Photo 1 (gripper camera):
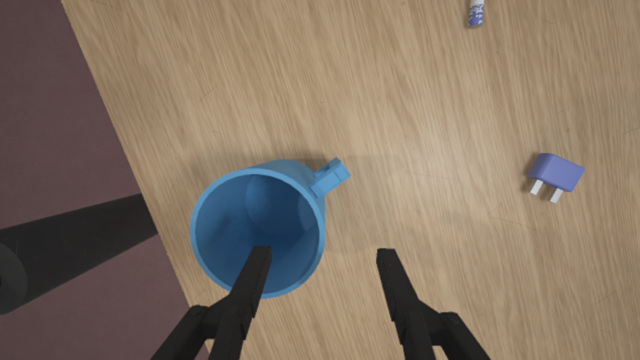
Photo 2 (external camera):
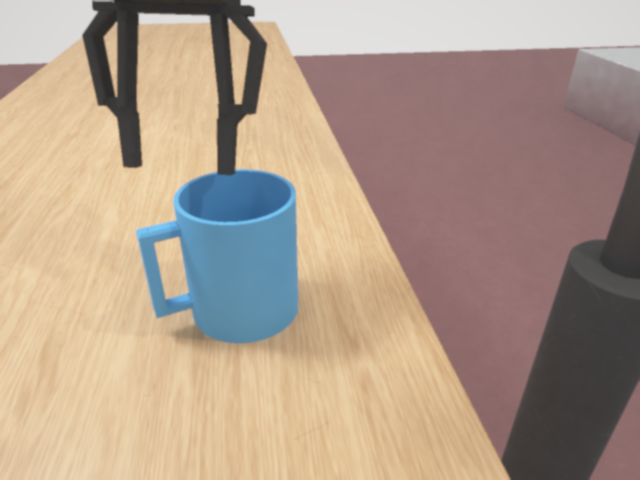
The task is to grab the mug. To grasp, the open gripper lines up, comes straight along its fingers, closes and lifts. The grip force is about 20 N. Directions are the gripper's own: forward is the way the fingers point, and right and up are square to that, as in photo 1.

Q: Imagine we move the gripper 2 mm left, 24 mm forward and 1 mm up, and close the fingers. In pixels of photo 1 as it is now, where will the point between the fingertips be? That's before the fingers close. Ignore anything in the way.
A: (321, 229)

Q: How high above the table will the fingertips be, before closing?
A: 94 mm

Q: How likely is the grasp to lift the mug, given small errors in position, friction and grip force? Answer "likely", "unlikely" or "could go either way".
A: likely

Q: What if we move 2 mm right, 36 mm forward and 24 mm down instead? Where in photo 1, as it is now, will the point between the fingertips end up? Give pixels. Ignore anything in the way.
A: (326, 247)

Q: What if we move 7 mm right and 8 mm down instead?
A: (334, 264)

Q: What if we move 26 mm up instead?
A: (324, 215)

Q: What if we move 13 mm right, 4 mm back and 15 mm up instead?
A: (347, 237)

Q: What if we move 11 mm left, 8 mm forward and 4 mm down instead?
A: (306, 250)

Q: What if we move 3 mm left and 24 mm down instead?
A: (318, 284)

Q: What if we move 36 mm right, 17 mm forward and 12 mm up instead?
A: (381, 221)

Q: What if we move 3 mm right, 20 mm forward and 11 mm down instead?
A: (328, 247)
